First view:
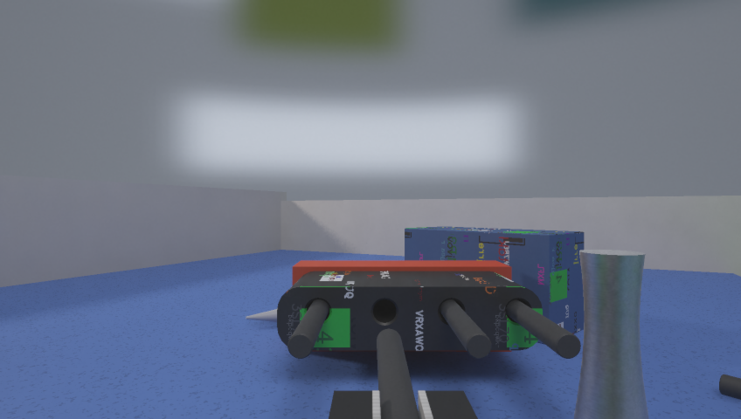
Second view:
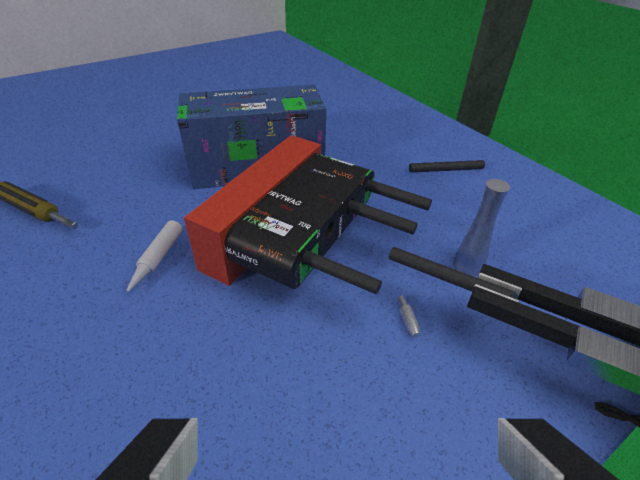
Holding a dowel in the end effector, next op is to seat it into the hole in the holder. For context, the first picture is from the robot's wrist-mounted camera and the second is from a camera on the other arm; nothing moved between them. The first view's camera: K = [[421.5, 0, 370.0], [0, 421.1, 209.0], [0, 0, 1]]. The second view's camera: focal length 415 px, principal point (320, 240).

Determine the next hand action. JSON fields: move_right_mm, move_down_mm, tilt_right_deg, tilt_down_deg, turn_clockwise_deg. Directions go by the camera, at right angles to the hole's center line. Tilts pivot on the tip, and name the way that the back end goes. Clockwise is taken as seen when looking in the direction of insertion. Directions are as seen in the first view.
{"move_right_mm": 0.0, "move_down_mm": 0.4, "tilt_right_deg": 0, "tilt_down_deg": 0, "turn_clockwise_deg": 0}
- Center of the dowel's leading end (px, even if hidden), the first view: (388, 340)
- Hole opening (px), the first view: (384, 311)
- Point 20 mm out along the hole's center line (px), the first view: (386, 321)
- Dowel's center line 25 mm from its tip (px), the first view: (391, 363)
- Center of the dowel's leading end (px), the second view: (391, 252)
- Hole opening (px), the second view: (330, 229)
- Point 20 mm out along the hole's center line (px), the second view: (353, 238)
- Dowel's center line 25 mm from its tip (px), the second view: (424, 265)
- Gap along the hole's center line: 49.8 mm
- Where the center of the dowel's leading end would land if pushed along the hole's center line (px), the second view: (330, 229)
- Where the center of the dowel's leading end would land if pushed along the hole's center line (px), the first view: (384, 310)
